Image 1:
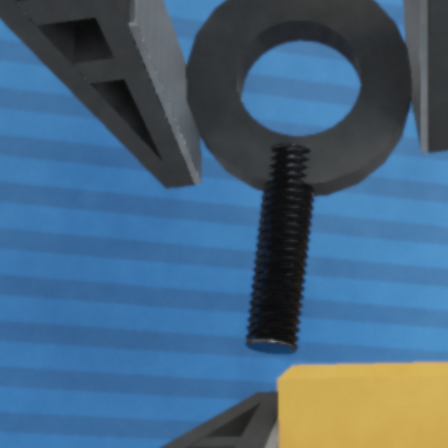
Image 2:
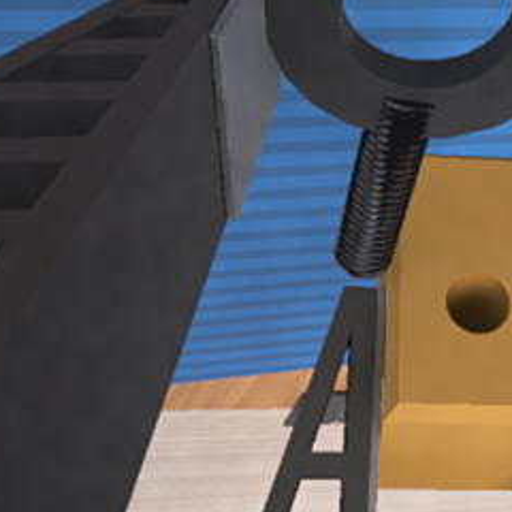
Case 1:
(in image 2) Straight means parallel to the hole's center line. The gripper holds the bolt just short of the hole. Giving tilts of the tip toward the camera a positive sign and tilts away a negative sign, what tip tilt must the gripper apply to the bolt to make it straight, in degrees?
-11°
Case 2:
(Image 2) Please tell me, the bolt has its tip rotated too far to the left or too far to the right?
Too far to the left.
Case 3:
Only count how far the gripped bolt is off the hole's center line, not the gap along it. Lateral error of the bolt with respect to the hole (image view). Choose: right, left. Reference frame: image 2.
Left
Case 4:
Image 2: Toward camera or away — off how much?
1.3 mm away from the camera.
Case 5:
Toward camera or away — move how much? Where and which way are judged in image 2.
1.3 mm toward the camera.
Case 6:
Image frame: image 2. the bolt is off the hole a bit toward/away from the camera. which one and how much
away, 1.3 mm
